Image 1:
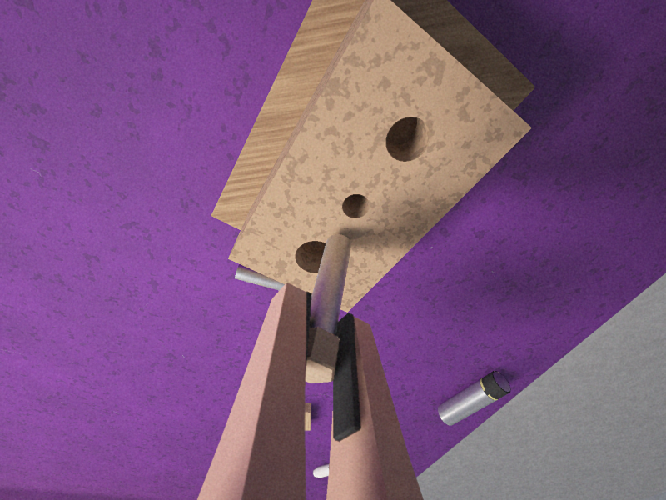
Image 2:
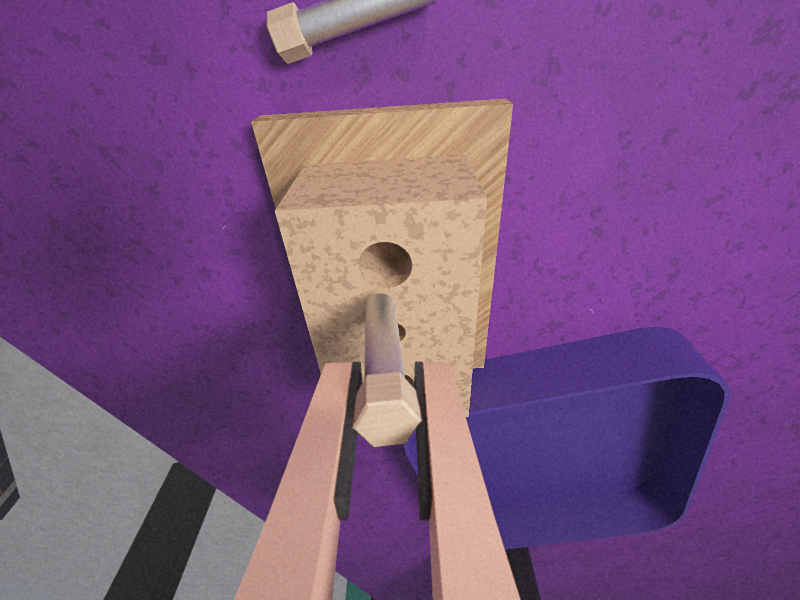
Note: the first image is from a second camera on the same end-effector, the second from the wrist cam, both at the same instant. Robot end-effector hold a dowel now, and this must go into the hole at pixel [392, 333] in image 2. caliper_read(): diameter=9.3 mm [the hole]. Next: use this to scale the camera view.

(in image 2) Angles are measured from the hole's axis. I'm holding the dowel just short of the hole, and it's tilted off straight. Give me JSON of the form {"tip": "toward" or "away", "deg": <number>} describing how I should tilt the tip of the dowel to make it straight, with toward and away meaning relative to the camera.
{"tip": "toward", "deg": 9.9}
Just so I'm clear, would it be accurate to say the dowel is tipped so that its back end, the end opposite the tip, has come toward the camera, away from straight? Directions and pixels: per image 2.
Yes
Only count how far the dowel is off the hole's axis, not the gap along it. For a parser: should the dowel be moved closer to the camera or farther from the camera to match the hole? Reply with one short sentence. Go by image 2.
It should be moved farther from the camera.
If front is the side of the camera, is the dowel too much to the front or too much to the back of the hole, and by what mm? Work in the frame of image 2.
Too much to the front, 13.8 mm.
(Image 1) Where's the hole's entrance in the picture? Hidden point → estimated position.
(355, 206)
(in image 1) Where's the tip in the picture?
(338, 243)
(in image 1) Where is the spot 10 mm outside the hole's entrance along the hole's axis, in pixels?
(357, 221)
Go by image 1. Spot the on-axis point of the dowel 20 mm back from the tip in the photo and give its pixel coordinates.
(329, 285)
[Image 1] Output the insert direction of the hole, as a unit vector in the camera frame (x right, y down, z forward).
[0.00, -0.60, 0.80]
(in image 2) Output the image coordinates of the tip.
(380, 306)
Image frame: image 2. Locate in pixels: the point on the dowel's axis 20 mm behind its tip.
(382, 343)
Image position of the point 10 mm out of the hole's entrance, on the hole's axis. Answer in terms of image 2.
(391, 354)
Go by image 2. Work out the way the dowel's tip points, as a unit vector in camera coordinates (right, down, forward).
[-0.07, -0.46, 0.89]
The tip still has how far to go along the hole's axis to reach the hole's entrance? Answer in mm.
3.4 mm
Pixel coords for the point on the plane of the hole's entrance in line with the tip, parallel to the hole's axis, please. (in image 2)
(380, 299)
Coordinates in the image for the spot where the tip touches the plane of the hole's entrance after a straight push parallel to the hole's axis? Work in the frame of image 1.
(338, 238)
